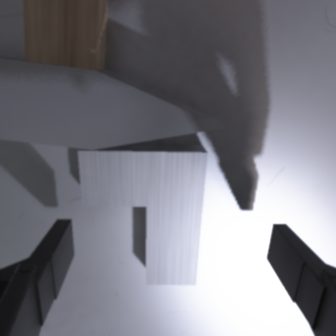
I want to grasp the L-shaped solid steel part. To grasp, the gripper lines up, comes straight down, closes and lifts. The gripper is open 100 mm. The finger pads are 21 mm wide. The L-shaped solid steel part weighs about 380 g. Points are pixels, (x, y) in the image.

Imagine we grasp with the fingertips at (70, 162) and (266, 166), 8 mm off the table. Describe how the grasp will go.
It's held firmly, and lifts cleanly.
